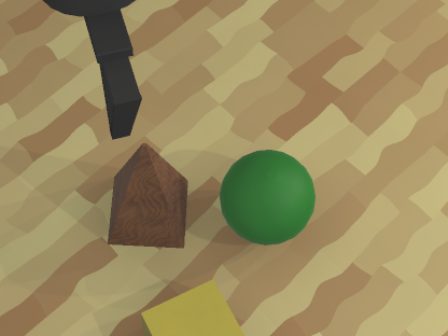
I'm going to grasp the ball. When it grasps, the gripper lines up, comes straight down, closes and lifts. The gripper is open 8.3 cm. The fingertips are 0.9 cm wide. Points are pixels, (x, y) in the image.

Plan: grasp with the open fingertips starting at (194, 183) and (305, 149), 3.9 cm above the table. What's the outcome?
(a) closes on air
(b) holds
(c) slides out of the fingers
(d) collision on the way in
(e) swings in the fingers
c
